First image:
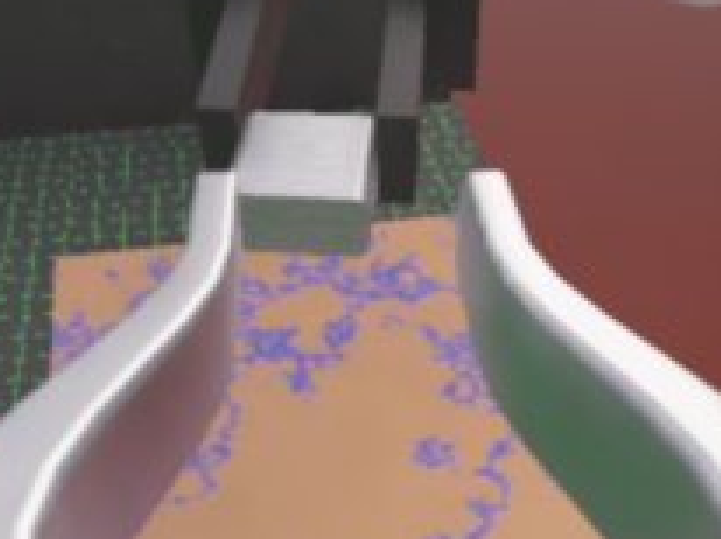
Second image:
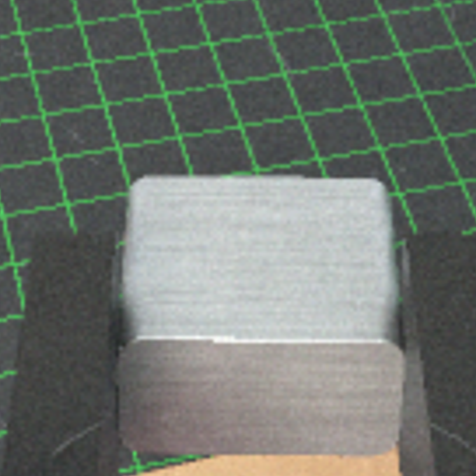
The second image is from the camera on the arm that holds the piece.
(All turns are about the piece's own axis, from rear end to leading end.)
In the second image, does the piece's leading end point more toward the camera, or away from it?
Away
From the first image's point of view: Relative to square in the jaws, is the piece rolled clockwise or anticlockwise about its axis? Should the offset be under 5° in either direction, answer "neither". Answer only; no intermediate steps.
neither
